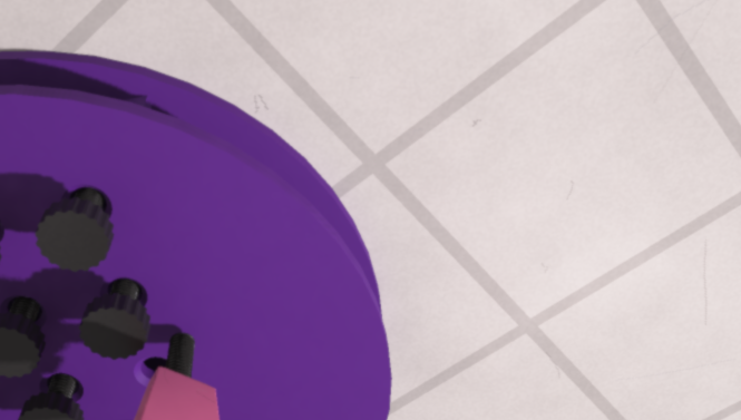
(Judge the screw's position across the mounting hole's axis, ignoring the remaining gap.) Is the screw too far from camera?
No
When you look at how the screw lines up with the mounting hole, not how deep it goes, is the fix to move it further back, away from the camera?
Yes
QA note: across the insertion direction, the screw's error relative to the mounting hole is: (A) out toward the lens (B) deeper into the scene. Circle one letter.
A
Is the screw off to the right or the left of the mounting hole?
It's off to the right.
